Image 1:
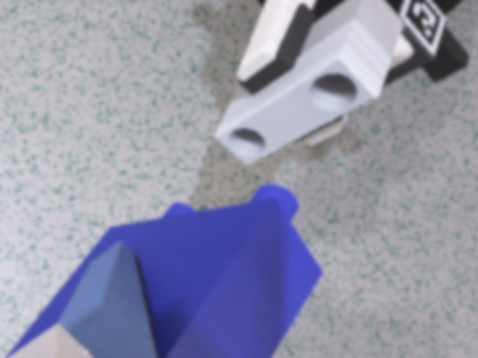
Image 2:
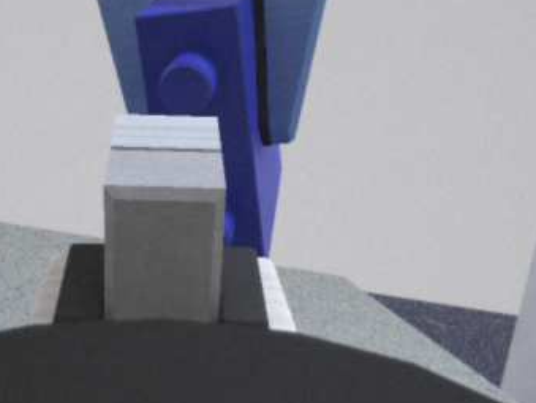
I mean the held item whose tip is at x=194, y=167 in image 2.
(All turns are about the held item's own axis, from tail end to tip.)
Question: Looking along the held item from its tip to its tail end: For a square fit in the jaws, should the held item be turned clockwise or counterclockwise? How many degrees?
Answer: 0°
